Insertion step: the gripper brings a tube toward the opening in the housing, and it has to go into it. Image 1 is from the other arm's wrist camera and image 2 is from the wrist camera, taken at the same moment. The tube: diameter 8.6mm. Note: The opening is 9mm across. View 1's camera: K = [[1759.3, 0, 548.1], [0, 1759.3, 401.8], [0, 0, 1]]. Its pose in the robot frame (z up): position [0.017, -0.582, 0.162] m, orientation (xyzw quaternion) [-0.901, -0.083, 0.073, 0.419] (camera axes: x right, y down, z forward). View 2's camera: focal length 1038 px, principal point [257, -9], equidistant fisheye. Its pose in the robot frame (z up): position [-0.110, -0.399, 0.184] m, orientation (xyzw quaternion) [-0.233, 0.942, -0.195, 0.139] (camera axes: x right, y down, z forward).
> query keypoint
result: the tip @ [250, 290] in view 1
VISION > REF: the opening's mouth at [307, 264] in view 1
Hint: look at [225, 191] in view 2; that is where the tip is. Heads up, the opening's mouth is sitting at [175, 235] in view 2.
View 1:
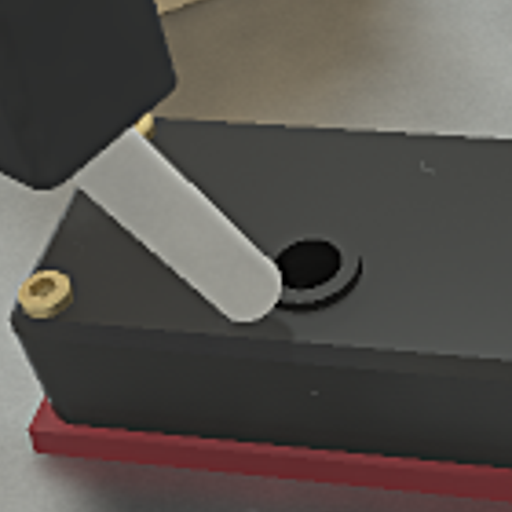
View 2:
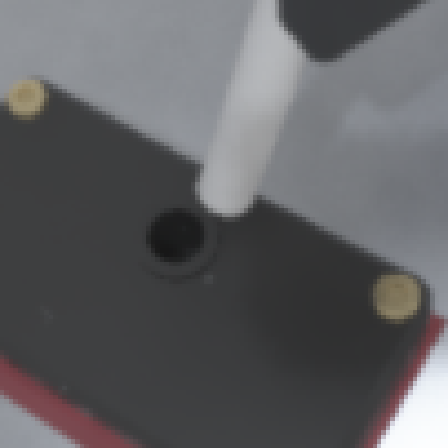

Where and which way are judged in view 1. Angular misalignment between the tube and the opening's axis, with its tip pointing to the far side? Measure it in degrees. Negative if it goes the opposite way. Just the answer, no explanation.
12.5
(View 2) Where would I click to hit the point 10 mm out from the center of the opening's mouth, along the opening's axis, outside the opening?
[165, 210]
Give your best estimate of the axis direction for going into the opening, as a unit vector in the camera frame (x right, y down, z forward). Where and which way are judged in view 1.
[0.10, 0.64, 0.77]
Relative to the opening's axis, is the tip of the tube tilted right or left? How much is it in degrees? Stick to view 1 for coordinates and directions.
right, 16.8°
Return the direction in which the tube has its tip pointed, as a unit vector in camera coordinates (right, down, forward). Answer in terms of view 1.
[0.30, 0.36, 0.88]
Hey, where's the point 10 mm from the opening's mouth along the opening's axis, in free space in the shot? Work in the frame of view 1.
[290, 207]
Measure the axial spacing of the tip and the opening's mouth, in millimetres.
4.1 mm
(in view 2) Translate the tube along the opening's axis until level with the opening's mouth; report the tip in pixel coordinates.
[228, 202]
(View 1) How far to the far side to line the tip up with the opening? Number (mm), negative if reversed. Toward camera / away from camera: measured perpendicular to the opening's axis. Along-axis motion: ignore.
5.7
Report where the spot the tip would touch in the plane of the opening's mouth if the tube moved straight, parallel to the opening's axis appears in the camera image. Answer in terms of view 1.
[257, 312]
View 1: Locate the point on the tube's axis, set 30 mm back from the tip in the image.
[124, 174]
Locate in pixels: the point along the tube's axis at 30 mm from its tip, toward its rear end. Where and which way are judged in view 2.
[272, 57]
